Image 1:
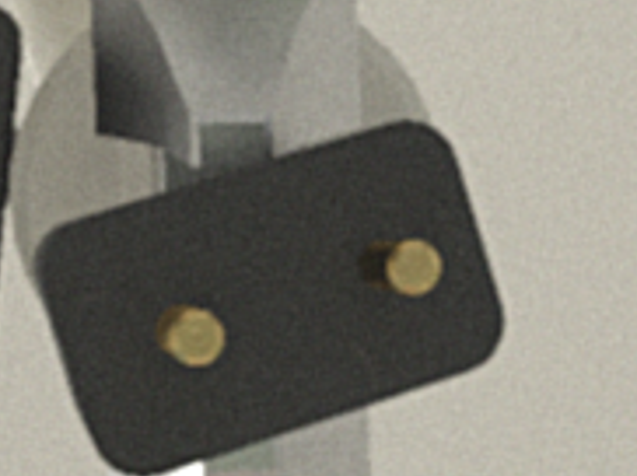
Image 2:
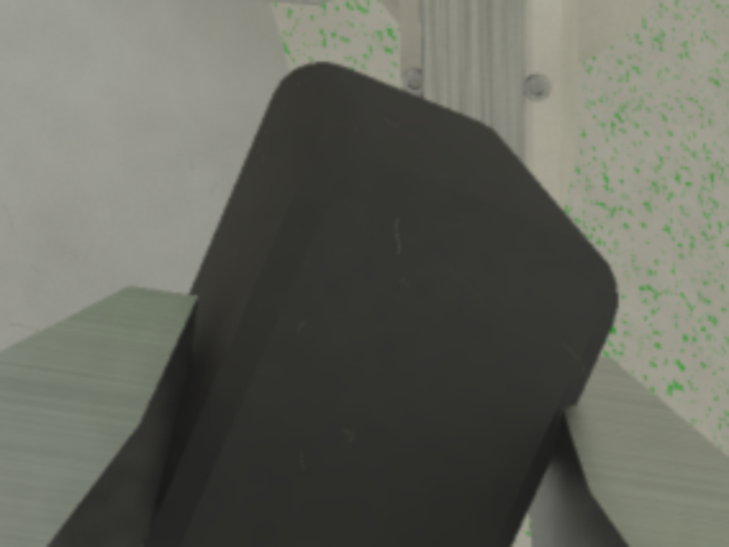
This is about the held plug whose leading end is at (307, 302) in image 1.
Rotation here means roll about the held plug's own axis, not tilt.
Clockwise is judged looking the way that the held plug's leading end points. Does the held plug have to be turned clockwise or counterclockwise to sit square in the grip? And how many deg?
counterclockwise, 15°
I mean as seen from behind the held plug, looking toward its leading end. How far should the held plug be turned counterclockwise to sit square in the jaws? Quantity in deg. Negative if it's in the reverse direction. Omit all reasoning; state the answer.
+15
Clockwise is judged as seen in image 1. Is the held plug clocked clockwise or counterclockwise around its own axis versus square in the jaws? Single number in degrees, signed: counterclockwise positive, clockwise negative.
+15
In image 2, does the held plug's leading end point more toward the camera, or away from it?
away
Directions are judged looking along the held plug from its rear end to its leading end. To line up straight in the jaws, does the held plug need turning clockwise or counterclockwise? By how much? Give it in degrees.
counterclockwise, 15°
